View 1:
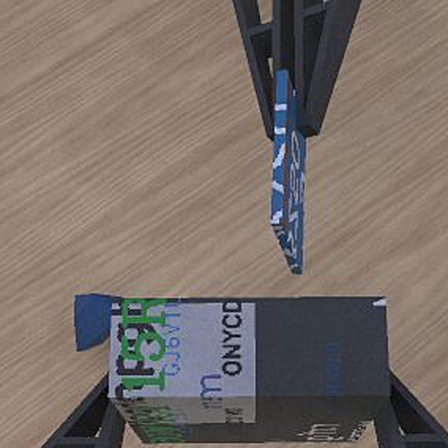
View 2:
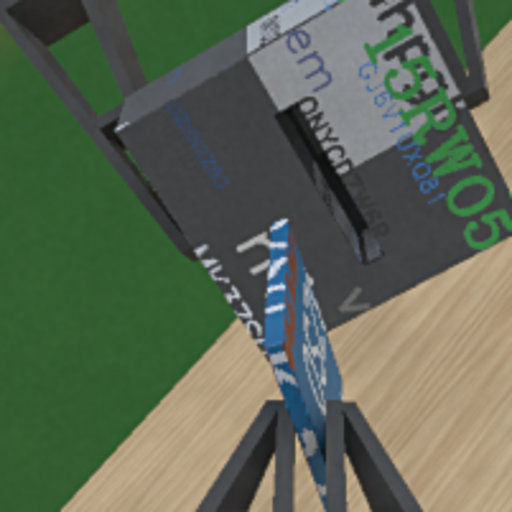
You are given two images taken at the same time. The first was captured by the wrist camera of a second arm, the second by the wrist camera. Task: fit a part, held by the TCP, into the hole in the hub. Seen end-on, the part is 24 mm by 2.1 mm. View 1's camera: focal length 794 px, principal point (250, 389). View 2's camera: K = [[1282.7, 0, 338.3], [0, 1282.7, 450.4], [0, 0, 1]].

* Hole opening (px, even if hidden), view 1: (249, 337)
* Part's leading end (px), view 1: (287, 251)
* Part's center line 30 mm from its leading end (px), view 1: (292, 115)
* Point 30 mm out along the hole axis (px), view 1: (248, 188)
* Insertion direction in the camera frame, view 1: [0.01, 0.97, -0.24]
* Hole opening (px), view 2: (331, 187)
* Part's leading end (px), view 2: (308, 303)
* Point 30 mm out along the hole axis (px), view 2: (344, 275)
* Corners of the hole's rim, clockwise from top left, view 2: (273, 114), (297, 101), (385, 255), (362, 267)
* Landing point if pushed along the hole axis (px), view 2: (303, 245)
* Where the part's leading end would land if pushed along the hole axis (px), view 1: (289, 346)
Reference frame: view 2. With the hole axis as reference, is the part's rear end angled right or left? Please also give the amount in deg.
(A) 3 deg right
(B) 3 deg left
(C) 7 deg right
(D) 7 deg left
B
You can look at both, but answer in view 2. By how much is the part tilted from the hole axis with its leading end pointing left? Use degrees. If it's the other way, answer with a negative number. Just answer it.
-3
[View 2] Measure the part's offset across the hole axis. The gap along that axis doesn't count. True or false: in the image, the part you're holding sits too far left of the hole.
True
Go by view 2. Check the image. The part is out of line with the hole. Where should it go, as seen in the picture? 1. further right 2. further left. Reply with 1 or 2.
1
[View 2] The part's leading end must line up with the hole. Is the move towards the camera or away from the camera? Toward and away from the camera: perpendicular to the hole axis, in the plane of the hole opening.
Towards
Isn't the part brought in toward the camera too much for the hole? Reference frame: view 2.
No
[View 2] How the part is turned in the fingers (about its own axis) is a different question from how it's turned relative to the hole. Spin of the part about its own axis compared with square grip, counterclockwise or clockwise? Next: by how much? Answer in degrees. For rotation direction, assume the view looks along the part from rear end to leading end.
Counterclockwise, 17 deg
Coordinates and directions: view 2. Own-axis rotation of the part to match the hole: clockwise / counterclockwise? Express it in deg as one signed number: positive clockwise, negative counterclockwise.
-12
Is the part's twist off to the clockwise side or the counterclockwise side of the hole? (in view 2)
clockwise
